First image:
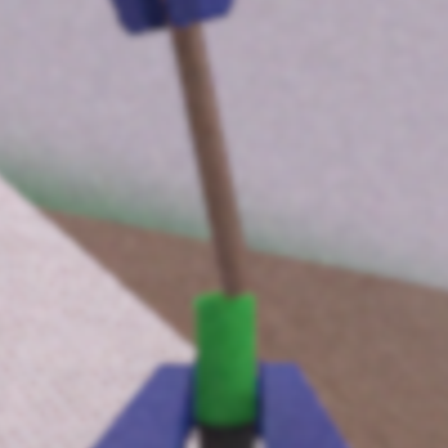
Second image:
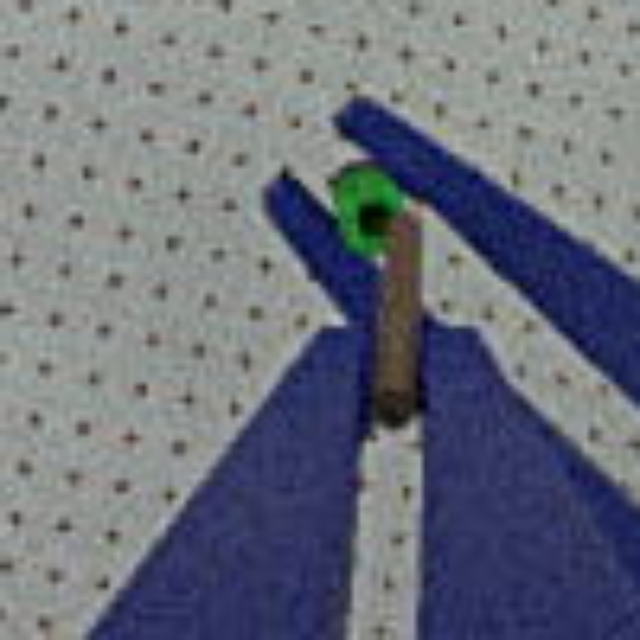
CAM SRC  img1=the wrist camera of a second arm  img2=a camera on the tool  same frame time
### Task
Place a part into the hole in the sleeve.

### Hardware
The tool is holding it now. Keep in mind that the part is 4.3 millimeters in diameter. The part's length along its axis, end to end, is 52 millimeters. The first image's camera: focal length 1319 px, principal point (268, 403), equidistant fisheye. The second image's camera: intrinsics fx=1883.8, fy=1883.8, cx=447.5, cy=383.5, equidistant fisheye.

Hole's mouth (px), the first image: (224, 296)
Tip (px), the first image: (238, 293)
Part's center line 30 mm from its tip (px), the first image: (193, 66)
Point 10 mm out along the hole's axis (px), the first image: (223, 221)
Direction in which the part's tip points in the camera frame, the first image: [0.19, 0.94, 0.28]
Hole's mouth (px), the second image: (376, 221)
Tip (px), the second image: (405, 227)
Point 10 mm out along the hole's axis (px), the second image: (383, 237)
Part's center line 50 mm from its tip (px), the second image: (394, 398)
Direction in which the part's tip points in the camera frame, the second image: [0.00, -0.39, 0.92]
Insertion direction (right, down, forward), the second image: [-0.11, -0.25, 0.96]
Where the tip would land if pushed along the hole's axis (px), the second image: (404, 225)
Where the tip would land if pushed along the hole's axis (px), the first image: (238, 300)

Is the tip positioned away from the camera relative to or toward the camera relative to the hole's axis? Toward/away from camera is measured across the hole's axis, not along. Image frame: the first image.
Toward

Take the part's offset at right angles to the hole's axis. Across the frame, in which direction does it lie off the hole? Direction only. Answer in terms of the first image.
right

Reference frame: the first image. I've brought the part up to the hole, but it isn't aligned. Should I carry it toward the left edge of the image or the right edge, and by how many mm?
The left edge, 2 mm

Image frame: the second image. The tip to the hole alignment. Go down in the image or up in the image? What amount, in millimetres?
Up, 1 mm

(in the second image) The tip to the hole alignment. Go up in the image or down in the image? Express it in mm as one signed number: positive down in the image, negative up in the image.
-1

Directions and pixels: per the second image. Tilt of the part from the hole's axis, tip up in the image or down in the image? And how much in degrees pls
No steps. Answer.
Up, 8 deg
